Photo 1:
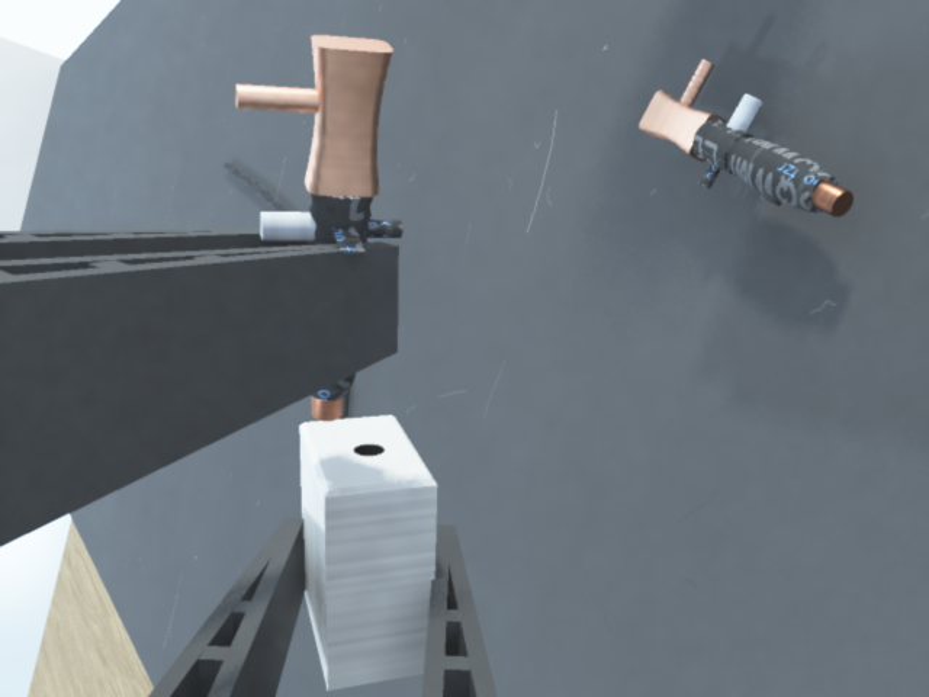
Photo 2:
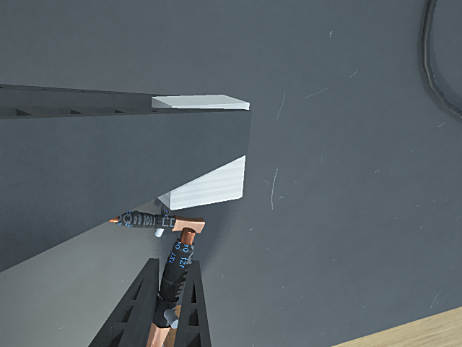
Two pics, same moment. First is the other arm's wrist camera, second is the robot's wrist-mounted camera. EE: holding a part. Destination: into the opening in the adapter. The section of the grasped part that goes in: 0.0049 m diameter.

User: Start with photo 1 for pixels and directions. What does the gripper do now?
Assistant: Swing the part's back end 4 degrees left and 16 degrees away from the camera, pivoting on its tip. Shift the part 6.8 mm right and 6.6 mm away from the camera. Then guide it straight in.
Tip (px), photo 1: [326, 412]
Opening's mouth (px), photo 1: [369, 449]
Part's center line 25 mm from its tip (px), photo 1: [336, 270]
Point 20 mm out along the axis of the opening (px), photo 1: [369, 335]
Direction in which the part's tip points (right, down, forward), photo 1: [-0.14, 0.83, 0.53]
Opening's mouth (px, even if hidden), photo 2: [193, 195]
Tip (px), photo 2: [189, 229]
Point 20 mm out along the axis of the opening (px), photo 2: [191, 243]
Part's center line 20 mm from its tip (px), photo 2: [173, 279]
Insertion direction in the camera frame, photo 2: [0.06, -0.94, -0.33]
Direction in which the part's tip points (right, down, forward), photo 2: [0.31, -0.93, -0.20]
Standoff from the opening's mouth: 9.4 mm
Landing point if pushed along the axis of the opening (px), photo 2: [190, 205]
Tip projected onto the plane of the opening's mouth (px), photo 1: [327, 467]
